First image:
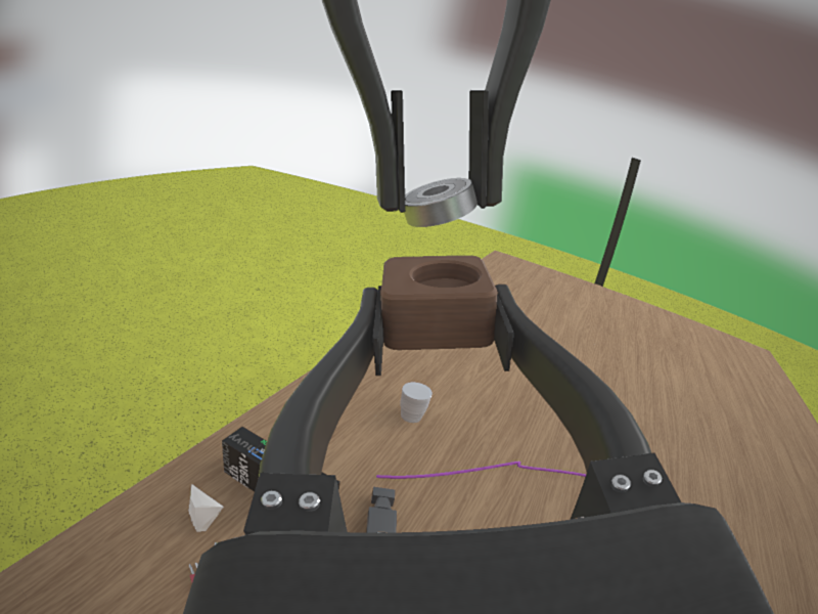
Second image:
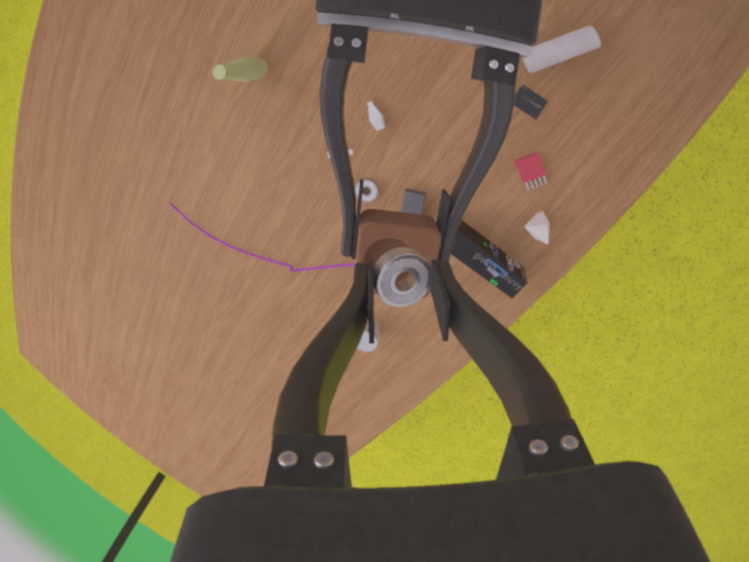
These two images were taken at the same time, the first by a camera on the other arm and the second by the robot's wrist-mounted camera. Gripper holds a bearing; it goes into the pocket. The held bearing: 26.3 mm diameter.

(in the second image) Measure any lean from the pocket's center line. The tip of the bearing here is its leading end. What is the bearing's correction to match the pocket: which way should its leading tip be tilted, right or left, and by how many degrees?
Right, 15.9 degrees
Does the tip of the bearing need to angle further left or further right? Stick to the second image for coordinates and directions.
Further right
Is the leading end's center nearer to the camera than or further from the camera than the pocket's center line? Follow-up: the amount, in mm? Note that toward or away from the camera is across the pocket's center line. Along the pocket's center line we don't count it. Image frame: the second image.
nearer, 6.9 mm
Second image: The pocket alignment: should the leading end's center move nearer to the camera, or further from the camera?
further
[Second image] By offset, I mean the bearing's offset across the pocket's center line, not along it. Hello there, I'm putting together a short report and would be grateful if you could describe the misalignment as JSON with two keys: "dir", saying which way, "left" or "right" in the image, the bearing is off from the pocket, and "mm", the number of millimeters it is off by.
{"dir": "right", "mm": 4.0}
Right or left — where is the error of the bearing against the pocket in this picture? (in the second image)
Right
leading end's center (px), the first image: (441, 211)
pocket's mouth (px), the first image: (445, 272)
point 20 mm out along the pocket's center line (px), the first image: (446, 224)
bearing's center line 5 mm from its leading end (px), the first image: (438, 198)
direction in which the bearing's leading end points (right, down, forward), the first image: [0.29, 0.83, 0.48]
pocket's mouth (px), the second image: (389, 262)
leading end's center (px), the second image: (399, 273)
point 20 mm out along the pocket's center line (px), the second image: (391, 280)
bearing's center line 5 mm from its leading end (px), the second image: (402, 278)
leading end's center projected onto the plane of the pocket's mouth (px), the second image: (395, 249)
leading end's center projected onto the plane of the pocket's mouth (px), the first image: (441, 280)
